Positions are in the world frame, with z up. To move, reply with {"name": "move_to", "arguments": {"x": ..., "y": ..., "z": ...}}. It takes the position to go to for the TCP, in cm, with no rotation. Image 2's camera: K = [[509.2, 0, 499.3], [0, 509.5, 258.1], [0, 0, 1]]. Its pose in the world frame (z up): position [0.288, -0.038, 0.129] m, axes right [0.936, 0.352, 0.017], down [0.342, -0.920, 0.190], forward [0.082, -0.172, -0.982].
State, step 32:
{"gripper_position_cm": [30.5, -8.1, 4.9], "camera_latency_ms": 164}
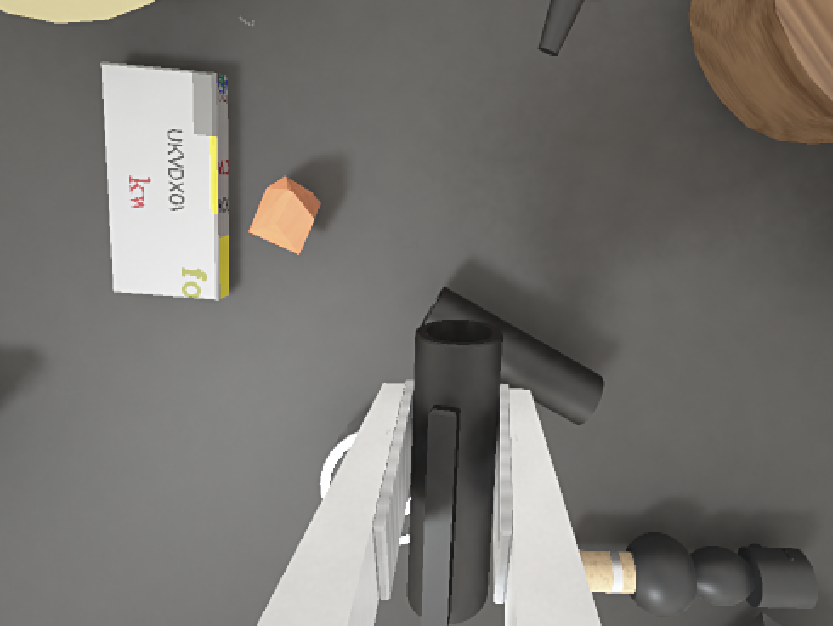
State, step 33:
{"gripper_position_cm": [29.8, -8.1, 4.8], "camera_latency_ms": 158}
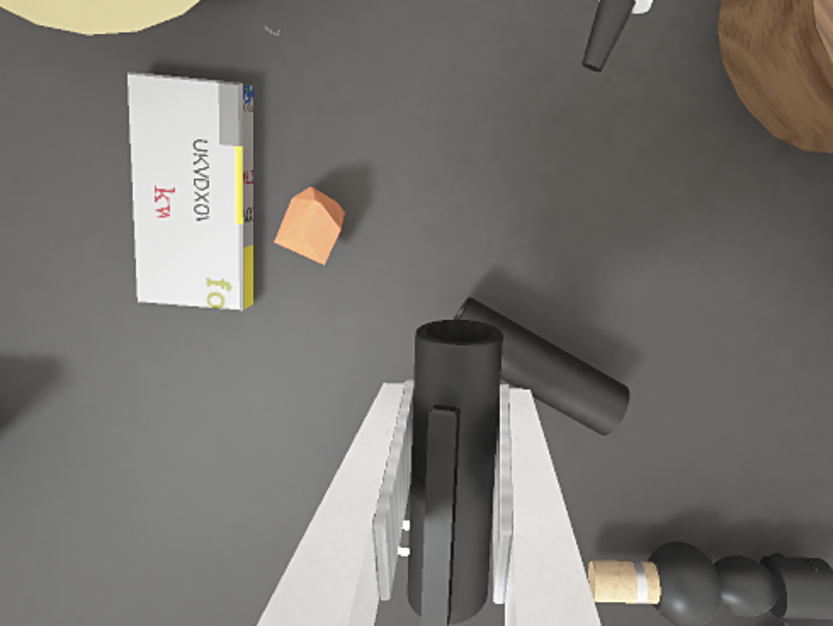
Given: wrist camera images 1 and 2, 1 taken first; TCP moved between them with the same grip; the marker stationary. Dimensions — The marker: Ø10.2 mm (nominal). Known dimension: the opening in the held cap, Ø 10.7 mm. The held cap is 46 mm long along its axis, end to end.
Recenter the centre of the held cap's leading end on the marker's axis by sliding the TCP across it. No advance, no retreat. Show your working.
Now at [29.8, -8.1, 4.8]
Move by [0.4, 0.0, 0.0]
x: 29.8 + 0.4 = 30.2
y: -8.1 + 0.0 = -8.1
z: 4.8 + 0.0 = 4.8
So: {"name": "move_to", "arguments": {"x": 30.2, "y": -8.1, "z": 4.8}}
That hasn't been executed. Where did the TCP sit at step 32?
[30.5, -8.1, 4.9]
